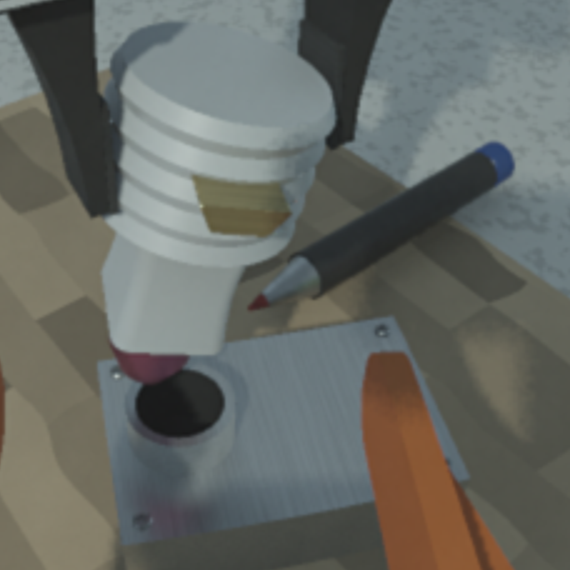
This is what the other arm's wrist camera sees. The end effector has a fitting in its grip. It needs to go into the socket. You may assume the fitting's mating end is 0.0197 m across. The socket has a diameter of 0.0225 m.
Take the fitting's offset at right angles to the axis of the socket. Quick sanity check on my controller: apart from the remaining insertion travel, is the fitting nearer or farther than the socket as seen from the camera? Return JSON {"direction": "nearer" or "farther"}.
{"direction": "farther"}

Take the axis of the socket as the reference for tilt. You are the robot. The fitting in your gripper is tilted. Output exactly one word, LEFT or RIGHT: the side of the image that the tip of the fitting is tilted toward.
LEFT

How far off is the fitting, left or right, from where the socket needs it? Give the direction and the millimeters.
7.9 mm left

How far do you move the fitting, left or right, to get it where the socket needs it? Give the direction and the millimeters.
7.9 mm right
